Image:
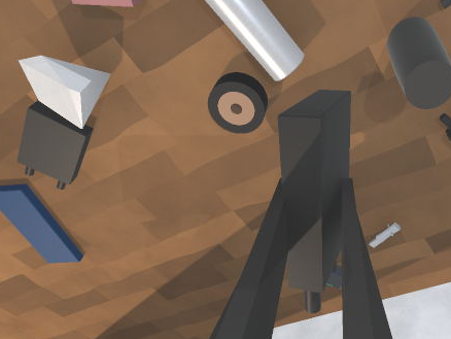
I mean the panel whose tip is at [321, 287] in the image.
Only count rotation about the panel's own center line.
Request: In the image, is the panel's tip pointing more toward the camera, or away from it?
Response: Away
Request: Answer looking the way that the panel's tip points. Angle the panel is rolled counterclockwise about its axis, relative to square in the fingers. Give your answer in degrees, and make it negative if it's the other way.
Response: -14
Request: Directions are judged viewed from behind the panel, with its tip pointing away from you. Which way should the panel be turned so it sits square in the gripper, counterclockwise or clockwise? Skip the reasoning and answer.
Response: Counterclockwise
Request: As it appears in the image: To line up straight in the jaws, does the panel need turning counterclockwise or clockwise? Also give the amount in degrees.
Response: Counterclockwise, 14°
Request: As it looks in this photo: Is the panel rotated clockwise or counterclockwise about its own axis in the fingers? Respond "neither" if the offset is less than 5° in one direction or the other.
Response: Clockwise
